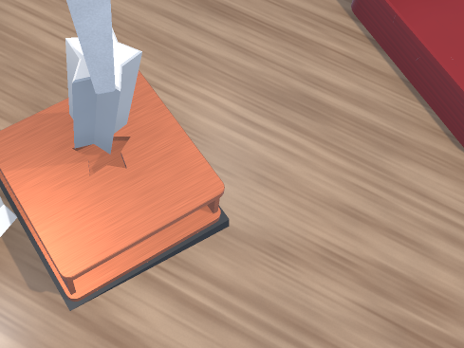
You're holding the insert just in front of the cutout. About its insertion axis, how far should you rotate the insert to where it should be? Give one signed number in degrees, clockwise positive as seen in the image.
-21.1°
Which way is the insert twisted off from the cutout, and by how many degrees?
Clockwise, 21.1°
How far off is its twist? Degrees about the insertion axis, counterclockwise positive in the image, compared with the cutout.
-21.1
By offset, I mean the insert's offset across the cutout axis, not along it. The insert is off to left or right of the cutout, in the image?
Left
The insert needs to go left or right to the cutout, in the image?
Right
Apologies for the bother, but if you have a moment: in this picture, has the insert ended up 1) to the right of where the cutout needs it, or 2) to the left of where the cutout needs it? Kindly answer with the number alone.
2
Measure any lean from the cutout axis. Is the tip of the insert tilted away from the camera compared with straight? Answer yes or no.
yes
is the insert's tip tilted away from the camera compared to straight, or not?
yes
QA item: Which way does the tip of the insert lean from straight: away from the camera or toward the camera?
The tip leans 17.4° away from the camera.
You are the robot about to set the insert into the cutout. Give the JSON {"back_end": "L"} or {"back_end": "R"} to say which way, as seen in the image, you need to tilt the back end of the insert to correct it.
{"back_end": "L"}
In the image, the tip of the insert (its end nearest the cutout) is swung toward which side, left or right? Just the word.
left
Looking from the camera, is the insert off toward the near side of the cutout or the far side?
Far side
